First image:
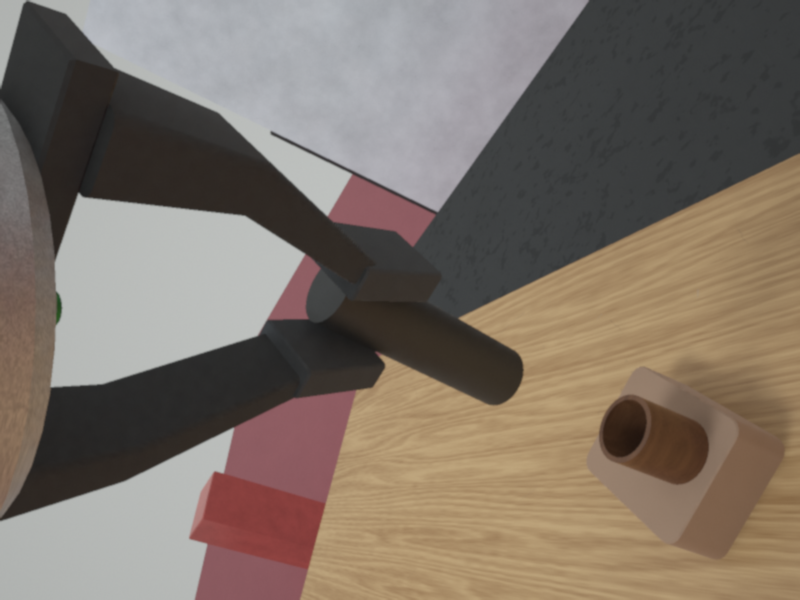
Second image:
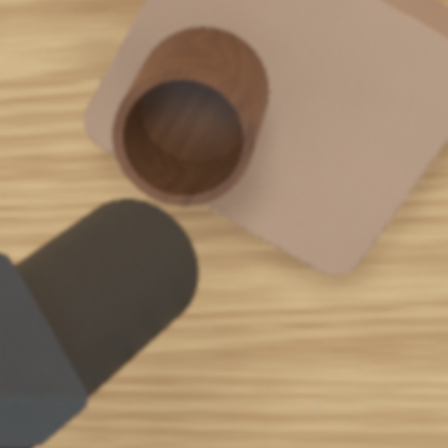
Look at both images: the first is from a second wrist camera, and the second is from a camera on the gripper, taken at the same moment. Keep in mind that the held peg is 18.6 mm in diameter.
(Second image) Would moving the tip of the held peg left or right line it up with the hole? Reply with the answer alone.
Left

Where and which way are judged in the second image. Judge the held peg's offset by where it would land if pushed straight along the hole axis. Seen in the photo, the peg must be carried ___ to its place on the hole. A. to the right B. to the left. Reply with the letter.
B

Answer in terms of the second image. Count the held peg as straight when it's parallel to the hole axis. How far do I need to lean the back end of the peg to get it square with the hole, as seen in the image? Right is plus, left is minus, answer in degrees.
15°

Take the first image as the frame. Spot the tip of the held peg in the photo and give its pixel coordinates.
(499, 376)

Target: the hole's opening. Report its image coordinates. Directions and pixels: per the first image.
(623, 428)

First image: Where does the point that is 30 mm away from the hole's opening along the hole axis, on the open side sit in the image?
(552, 399)

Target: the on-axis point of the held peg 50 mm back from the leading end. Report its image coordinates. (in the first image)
(378, 313)

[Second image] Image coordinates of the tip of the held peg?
(135, 263)

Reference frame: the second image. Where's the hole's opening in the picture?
(182, 138)

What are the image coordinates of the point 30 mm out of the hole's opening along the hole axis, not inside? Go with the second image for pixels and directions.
(153, 205)

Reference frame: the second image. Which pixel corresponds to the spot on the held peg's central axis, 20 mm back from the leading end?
(66, 319)

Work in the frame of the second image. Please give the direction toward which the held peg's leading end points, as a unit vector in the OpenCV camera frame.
[0.51, -0.41, 0.75]

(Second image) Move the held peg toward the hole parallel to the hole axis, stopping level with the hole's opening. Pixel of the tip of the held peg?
(186, 142)

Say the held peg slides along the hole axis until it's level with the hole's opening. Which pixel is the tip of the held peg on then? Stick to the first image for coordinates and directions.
(622, 426)
